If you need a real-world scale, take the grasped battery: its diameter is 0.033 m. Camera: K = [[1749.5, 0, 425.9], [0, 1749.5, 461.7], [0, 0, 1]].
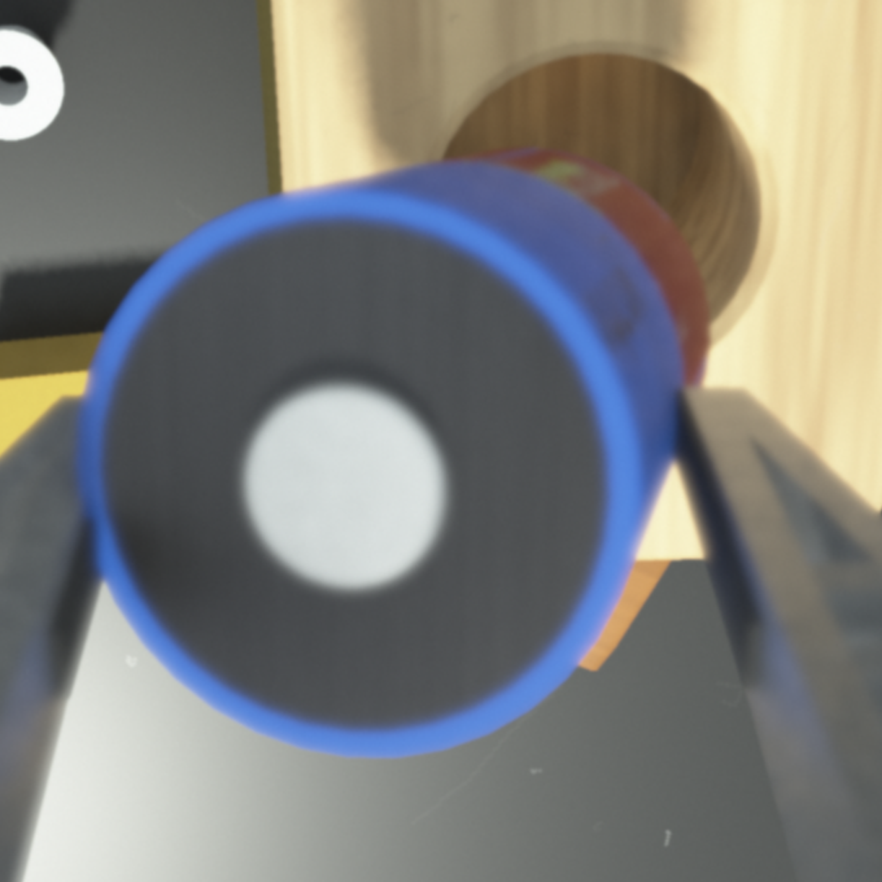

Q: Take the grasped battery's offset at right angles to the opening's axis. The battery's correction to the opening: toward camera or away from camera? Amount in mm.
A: Toward camera, 1 mm.
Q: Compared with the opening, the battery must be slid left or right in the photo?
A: Right
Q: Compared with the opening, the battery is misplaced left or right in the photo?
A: Left
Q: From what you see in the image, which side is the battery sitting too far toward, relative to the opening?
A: The left
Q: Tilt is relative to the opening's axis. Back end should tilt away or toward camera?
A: away
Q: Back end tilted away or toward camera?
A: toward
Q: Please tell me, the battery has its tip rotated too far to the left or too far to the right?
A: Too far to the right.
